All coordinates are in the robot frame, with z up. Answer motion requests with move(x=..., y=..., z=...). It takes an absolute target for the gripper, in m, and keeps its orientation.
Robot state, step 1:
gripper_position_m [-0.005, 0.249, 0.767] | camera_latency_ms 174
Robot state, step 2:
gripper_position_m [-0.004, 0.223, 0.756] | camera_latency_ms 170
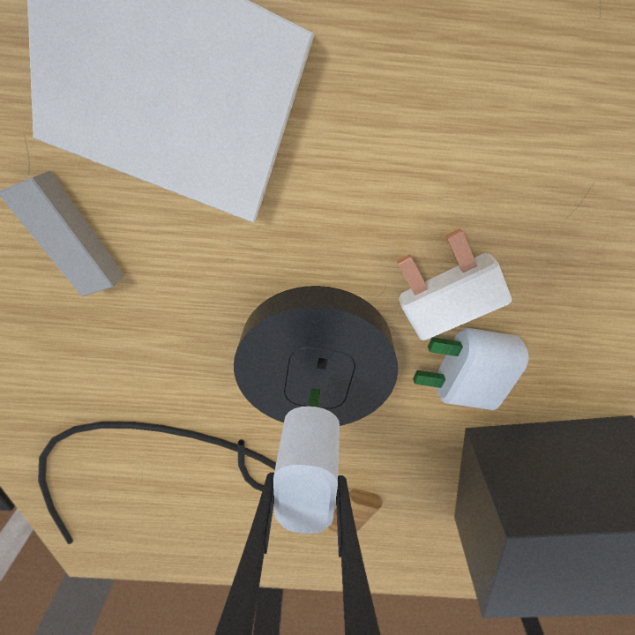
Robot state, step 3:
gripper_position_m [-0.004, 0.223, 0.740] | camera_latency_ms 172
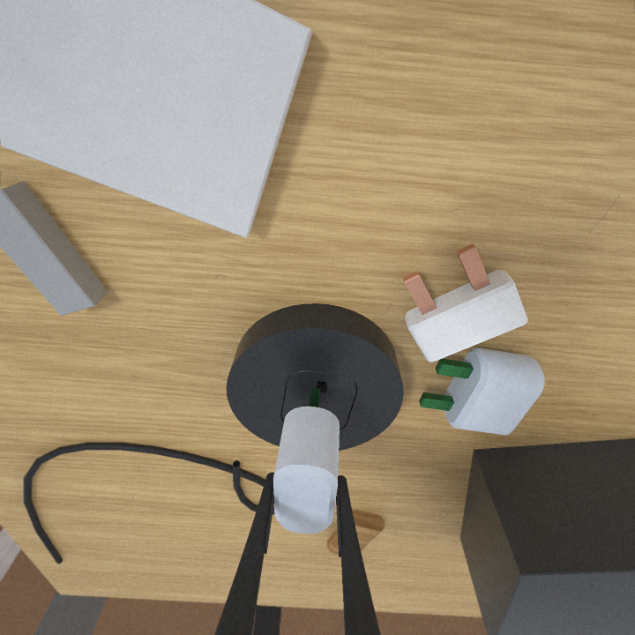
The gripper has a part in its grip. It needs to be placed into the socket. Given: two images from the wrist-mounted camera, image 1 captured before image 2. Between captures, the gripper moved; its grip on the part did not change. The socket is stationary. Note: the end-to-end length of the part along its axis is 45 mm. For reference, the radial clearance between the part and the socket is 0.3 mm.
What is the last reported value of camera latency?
172 ms
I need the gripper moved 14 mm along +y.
move(x=-0.004, y=0.237, z=0.740)
